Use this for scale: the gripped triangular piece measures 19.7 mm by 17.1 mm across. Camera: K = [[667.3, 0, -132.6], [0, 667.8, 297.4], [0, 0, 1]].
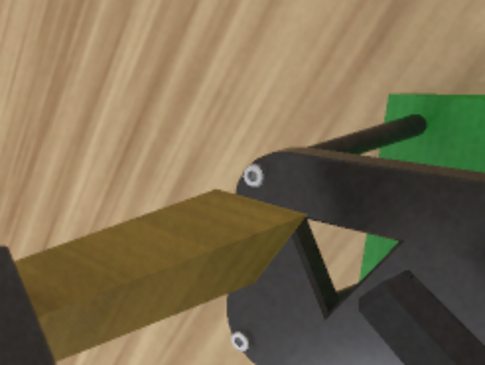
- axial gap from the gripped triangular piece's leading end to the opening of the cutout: 12.9 mm
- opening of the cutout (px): (333, 257)
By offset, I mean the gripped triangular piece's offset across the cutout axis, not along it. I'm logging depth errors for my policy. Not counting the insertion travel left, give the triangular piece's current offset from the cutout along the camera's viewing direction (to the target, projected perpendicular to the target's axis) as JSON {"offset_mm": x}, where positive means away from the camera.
{"offset_mm": 0.9}
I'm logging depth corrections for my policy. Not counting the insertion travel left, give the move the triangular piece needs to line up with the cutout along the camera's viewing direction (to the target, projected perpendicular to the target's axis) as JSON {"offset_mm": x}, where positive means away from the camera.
{"offset_mm": -0.9}
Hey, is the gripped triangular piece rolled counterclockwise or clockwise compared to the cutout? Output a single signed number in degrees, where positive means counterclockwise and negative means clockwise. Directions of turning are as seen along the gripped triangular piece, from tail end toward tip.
-1
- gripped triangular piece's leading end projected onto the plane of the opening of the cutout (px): (307, 212)
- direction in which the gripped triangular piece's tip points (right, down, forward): [0.92, -0.32, 0.20]
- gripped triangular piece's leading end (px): (257, 229)
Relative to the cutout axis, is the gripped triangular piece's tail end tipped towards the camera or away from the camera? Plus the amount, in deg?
away, 5°
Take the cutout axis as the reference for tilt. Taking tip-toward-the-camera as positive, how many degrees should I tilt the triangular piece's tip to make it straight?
-5 degrees
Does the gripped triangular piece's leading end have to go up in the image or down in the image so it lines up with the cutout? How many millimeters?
down, 9.8 mm
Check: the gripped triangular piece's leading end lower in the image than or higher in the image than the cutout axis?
higher
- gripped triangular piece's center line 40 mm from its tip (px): (72, 299)
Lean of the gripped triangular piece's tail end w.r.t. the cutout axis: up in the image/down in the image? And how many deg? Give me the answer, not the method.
down, 1°
